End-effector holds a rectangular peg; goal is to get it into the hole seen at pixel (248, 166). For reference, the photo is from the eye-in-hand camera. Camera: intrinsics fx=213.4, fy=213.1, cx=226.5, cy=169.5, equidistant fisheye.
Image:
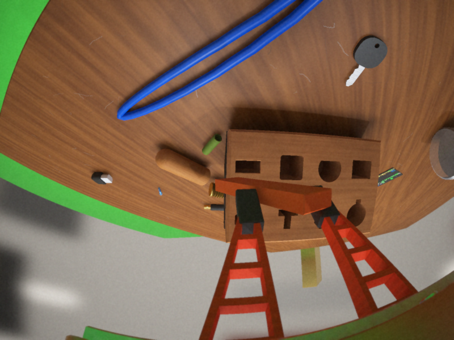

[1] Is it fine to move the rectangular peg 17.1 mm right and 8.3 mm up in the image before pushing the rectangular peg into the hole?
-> Not yet. Tilt the rectangular peg's rear end 25° left and 4° down in the image, pivoting on its tip. Roll it 3° clockwise, as seen from its rear end. Then make that move, and push it straight in.
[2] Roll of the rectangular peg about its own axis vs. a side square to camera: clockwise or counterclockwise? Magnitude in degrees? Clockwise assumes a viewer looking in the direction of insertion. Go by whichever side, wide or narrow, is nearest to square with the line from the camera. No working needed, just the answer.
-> counterclockwise, 15°
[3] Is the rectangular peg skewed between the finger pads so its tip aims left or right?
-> left
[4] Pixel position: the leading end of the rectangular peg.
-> [227, 183]
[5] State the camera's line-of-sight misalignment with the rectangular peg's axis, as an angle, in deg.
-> 28°
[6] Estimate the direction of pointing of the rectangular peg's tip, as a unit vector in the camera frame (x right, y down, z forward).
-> [-0.46, -0.03, 0.89]
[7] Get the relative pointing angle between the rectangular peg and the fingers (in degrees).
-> 37°
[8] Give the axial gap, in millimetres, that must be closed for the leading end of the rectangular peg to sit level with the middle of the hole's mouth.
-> Can't tell exactly from nearly end-on: probably 16 to 33 mm. A side view would help.
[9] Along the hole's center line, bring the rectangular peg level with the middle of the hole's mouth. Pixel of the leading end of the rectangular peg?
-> [225, 177]
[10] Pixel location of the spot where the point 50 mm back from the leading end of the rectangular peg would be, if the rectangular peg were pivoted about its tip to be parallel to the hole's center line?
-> [231, 204]
